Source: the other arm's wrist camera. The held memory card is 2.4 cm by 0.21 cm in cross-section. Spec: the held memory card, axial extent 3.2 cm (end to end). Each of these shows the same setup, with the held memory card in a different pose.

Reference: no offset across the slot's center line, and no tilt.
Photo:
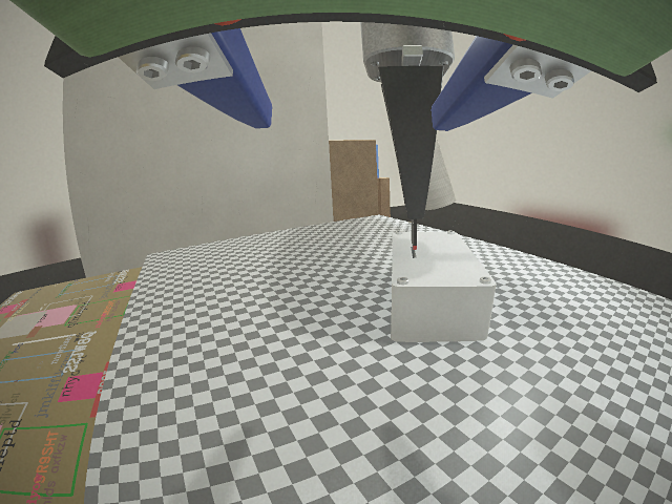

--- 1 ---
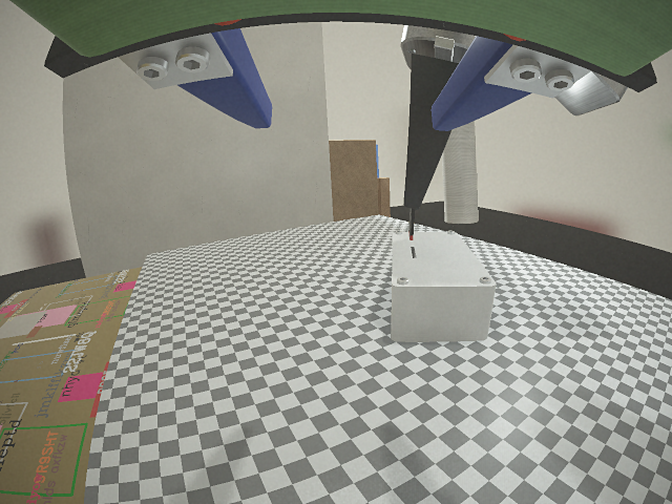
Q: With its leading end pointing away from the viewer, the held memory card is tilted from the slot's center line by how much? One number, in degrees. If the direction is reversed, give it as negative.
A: -1
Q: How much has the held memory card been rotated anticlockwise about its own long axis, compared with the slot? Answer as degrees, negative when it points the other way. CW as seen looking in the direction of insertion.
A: -1
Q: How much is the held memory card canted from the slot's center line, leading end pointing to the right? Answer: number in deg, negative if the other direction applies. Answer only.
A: -4

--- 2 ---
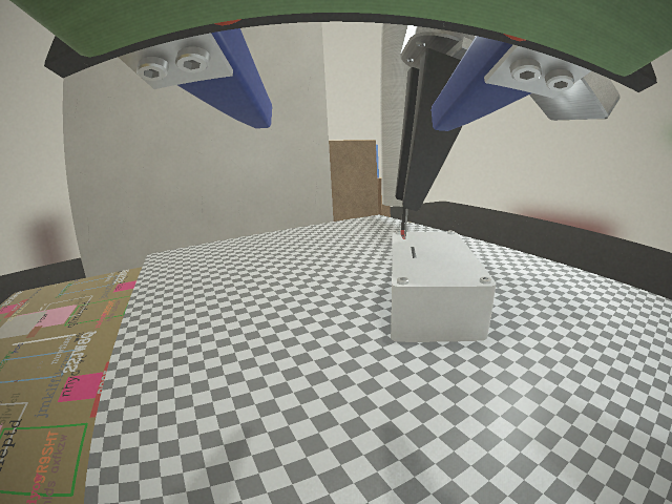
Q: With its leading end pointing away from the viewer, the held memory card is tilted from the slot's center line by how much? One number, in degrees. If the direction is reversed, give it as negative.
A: -20
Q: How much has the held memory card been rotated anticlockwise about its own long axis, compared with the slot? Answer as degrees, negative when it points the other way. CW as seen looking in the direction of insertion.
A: -6
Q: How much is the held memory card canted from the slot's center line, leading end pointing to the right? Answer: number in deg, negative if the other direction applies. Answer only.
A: -4

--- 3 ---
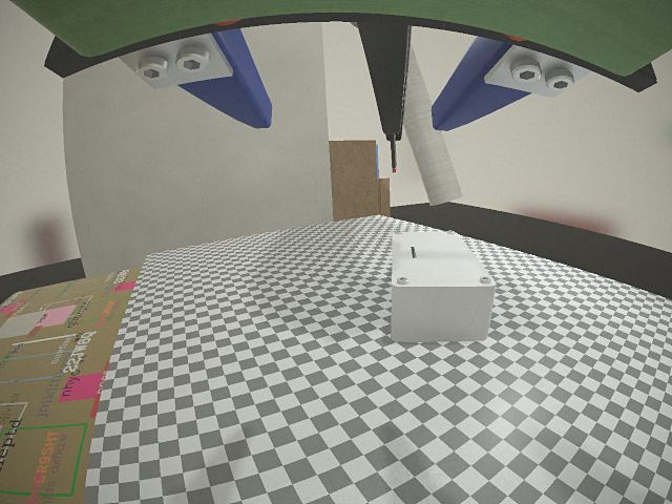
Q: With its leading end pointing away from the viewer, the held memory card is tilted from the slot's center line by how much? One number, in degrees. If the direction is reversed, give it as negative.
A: 8
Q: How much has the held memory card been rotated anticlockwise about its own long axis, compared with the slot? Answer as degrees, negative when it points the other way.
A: -3
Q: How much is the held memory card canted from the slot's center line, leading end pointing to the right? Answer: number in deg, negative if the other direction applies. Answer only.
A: 1

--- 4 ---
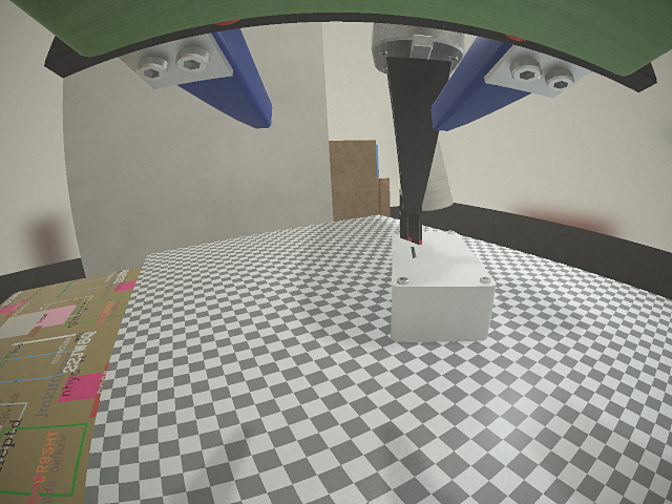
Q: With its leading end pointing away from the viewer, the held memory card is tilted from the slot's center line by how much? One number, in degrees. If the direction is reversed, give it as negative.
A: -3
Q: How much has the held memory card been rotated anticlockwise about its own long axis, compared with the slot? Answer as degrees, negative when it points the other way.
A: 27
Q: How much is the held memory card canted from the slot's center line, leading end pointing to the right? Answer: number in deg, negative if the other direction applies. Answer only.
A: 0

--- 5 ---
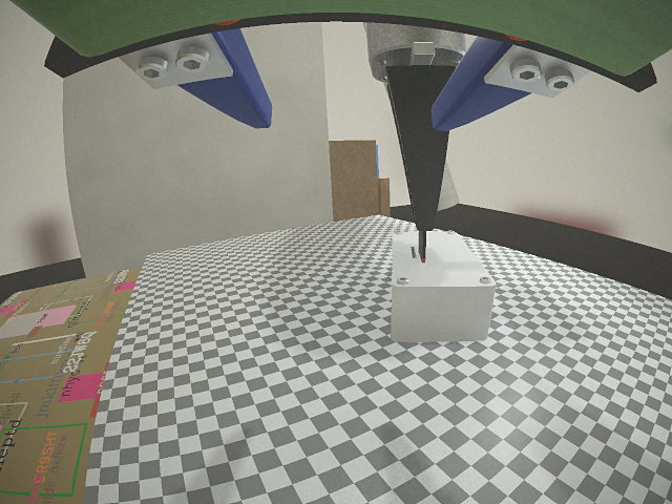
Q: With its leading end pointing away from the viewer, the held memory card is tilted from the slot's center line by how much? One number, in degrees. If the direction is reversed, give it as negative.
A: -1
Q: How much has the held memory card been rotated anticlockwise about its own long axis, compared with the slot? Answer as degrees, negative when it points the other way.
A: 1
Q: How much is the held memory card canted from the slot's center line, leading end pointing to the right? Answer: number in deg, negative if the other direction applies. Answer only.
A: 0

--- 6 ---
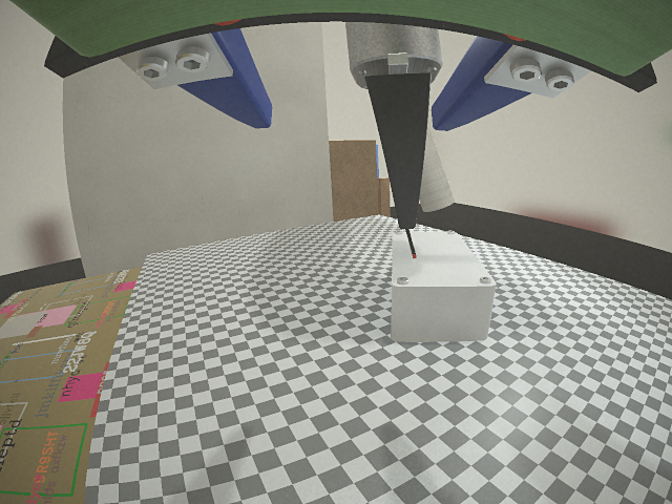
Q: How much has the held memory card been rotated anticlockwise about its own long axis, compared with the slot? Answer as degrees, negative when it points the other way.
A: 0
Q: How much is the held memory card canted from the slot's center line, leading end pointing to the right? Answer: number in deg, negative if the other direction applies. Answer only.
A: 15

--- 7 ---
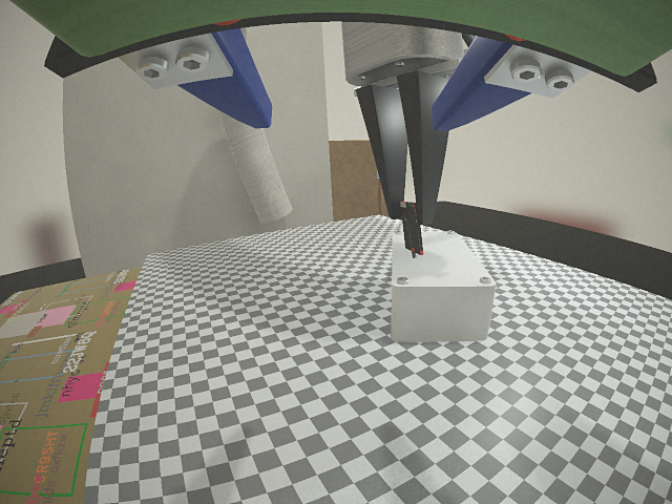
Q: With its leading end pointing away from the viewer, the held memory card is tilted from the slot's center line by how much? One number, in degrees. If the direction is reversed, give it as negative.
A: -2
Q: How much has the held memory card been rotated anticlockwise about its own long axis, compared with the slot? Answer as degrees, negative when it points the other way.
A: 21
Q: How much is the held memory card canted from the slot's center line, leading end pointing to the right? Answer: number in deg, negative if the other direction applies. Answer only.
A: 7
